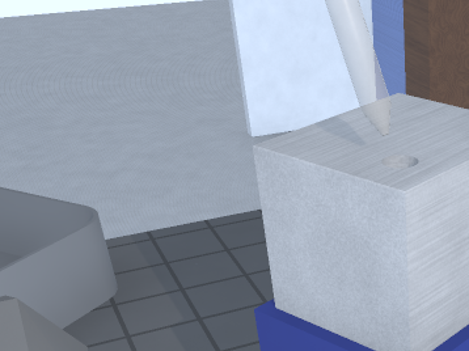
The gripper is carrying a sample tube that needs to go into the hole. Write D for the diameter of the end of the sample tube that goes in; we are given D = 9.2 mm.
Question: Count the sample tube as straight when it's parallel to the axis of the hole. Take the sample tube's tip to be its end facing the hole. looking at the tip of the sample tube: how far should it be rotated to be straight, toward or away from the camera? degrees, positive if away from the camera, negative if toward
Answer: +13°
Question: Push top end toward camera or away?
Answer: toward
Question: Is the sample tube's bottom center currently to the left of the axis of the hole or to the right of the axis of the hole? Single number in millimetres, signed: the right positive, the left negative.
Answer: -4.1
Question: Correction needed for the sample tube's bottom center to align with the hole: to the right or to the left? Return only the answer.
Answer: Right
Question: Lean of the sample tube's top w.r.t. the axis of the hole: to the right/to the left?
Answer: Left
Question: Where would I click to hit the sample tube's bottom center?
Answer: [385, 134]
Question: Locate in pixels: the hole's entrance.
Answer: [400, 161]
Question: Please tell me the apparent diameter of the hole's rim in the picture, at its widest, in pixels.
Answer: 37 px
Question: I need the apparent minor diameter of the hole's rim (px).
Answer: 13 px
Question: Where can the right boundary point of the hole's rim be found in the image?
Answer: [418, 161]
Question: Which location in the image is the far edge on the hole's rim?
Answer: [399, 154]
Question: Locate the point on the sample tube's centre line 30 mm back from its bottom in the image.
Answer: [351, 31]
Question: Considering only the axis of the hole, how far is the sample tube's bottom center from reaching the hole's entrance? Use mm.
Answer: 8.9 mm
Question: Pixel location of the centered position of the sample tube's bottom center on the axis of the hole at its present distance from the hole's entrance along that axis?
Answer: [399, 133]
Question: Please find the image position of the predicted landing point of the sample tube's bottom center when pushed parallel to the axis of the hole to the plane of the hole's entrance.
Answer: [386, 163]
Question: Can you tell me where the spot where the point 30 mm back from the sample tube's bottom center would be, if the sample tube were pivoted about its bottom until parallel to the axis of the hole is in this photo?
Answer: [380, 29]
